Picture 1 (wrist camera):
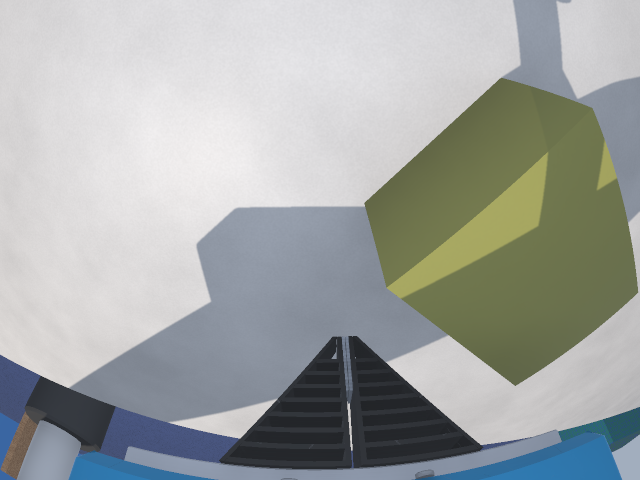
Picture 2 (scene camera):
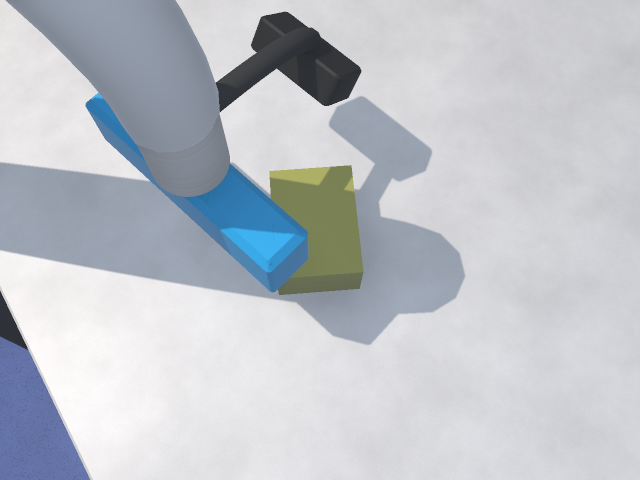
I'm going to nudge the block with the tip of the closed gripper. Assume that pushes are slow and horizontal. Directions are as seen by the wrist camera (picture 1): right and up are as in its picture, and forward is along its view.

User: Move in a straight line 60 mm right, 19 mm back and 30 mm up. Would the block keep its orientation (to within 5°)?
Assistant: No
